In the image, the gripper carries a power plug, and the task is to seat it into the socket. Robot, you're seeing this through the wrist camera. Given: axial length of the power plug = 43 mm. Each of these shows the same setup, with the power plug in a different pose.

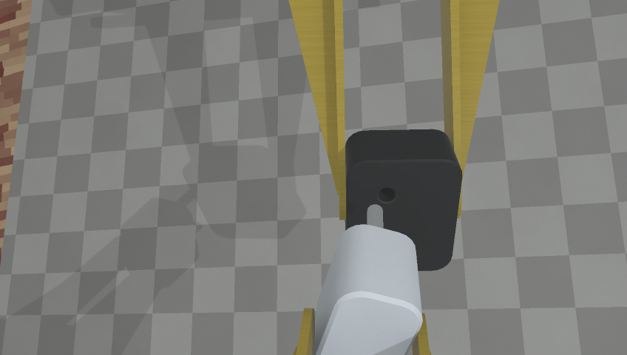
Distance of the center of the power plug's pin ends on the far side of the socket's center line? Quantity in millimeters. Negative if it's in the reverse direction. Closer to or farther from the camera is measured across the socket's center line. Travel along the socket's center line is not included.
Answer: -3
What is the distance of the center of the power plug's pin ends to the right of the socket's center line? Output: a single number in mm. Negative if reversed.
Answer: -7
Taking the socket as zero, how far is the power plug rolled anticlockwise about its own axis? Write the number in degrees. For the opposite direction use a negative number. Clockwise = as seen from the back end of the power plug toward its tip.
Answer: -16
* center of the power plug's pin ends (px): (365, 235)
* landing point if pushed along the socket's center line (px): (363, 215)

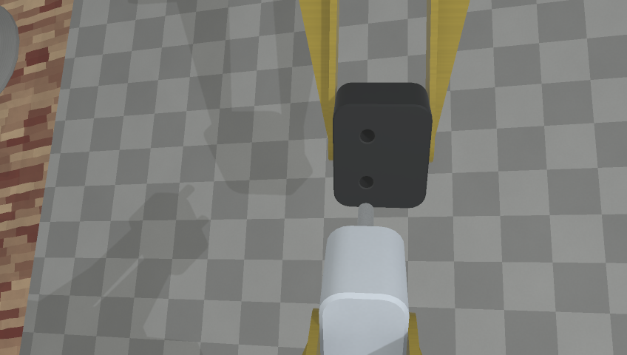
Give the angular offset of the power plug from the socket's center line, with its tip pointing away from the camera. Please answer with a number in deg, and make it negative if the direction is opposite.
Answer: 0
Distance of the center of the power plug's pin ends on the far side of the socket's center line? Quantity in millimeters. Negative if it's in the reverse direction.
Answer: 0
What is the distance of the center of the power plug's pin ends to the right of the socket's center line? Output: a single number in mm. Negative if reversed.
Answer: 0
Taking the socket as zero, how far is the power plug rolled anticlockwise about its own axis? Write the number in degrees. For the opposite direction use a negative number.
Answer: 0
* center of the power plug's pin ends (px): (365, 235)
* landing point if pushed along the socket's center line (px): (366, 160)

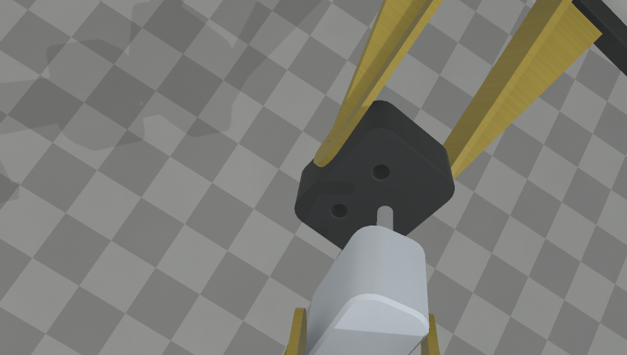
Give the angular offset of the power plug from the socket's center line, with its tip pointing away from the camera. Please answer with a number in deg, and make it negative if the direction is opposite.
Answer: -1
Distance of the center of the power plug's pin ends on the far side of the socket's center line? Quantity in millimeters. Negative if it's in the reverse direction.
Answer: 7
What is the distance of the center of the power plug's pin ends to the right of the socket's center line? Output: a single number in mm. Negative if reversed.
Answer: 3
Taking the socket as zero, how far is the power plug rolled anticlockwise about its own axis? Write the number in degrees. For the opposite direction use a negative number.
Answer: 14
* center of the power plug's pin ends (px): (369, 233)
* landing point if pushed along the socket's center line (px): (369, 211)

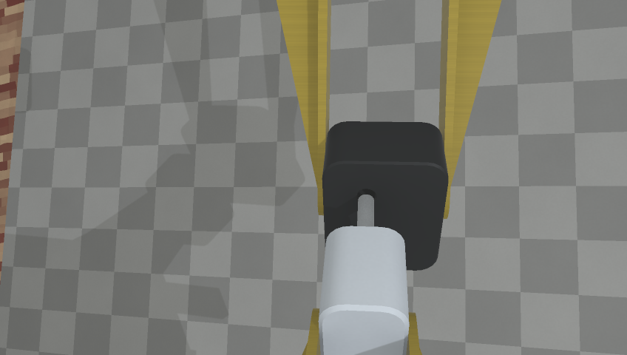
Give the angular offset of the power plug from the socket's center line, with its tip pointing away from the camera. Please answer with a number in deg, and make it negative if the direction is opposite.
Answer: 0
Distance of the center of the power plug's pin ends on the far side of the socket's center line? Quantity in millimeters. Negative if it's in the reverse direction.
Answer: 0
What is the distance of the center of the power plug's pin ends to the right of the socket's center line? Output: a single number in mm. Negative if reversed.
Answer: 0
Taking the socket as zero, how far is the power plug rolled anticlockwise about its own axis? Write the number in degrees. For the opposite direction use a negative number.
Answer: 0
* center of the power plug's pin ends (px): (365, 223)
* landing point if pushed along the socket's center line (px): (365, 222)

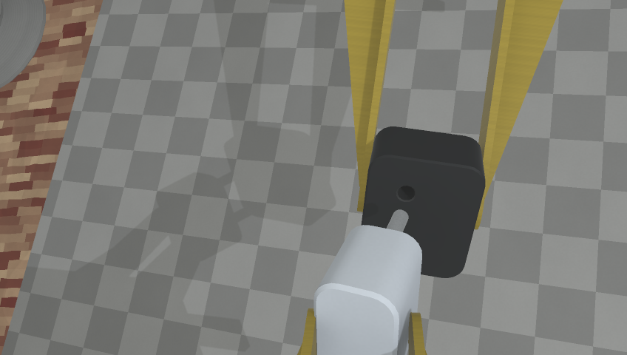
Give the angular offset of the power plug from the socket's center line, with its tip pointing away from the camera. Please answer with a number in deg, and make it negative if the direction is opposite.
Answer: 1
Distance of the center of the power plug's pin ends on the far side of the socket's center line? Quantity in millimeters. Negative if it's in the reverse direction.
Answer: 0
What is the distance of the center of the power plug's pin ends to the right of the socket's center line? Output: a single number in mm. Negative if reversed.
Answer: 0
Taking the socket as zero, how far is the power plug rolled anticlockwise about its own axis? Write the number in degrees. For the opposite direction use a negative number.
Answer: 5
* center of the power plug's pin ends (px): (399, 242)
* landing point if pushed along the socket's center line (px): (401, 219)

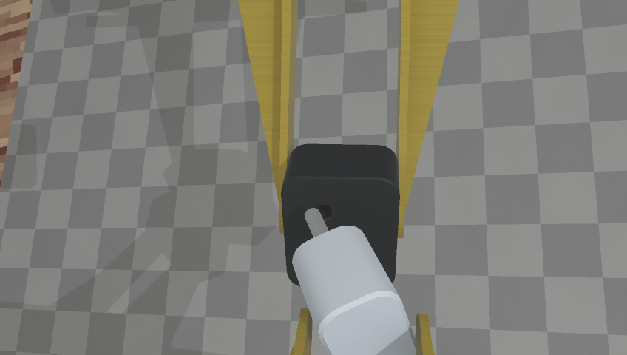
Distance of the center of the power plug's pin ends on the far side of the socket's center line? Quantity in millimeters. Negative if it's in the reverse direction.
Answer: -4
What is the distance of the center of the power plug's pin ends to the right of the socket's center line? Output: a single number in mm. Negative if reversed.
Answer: -1
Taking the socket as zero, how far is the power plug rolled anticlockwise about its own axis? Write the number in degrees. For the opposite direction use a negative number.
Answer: 17
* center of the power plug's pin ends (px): (321, 236)
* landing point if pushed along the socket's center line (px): (322, 228)

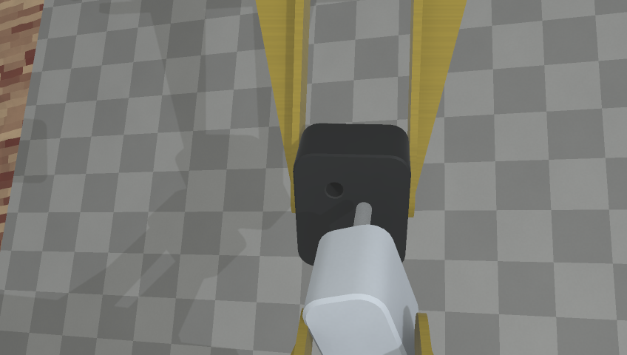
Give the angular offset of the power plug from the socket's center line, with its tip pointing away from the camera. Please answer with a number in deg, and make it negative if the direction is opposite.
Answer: -1
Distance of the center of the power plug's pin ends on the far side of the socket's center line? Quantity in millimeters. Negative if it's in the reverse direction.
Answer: 0
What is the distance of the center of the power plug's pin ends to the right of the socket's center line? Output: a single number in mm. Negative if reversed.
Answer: 12
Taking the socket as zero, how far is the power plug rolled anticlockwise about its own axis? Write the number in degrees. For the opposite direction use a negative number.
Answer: 19
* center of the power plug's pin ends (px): (374, 233)
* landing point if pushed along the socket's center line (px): (374, 218)

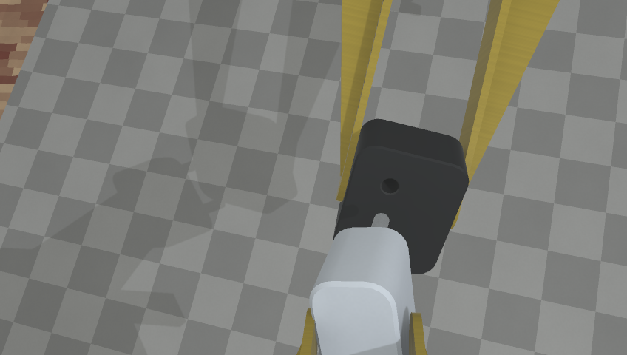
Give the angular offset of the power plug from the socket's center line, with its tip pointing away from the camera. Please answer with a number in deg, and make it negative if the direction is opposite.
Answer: 5
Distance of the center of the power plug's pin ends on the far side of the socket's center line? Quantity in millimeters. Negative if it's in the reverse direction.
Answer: 5
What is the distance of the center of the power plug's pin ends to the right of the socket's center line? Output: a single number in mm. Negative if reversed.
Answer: 2
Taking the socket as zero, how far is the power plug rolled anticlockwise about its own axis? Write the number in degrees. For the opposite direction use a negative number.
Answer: 22
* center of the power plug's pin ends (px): (385, 247)
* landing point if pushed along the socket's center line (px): (386, 224)
